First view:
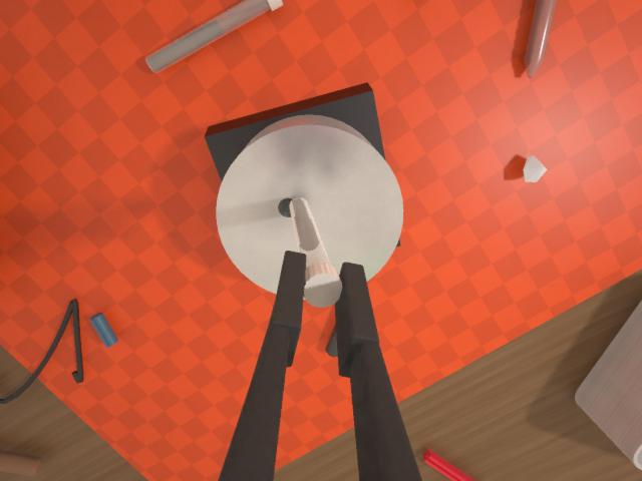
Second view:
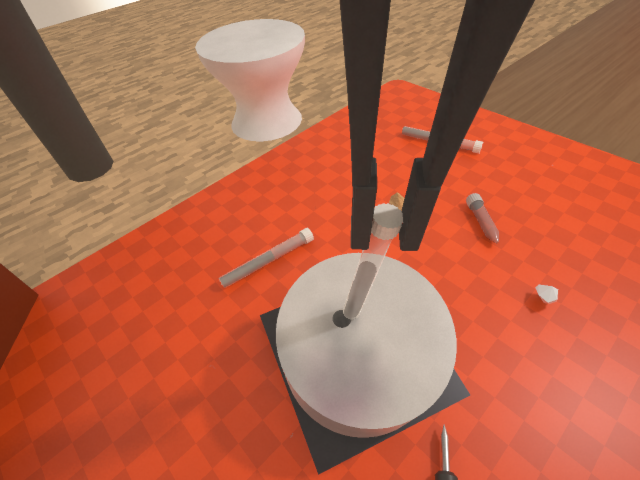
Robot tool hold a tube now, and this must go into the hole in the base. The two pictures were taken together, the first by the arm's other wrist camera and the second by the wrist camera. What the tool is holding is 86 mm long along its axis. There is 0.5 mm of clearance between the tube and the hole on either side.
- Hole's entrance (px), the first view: (288, 207)
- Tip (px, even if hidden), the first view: (298, 205)
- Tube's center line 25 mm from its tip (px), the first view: (303, 222)
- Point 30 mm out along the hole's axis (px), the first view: (285, 230)
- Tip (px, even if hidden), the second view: (351, 312)
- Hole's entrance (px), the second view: (341, 318)
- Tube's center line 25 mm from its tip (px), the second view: (358, 291)
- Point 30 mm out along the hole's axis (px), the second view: (344, 296)
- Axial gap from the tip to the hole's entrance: 3 mm
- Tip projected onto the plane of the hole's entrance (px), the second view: (350, 313)
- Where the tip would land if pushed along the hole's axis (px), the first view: (298, 204)

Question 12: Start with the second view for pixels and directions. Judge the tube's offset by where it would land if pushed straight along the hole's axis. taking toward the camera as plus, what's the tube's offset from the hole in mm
-4 mm

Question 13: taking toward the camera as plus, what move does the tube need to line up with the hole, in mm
+4 mm

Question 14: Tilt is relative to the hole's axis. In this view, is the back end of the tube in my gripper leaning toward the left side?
No

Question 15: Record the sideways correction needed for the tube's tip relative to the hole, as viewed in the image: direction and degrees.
Right, 5°

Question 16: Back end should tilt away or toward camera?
toward

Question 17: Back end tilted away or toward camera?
away

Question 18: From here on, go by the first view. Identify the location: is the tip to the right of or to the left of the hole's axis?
Right

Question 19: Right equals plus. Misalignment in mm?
5 mm
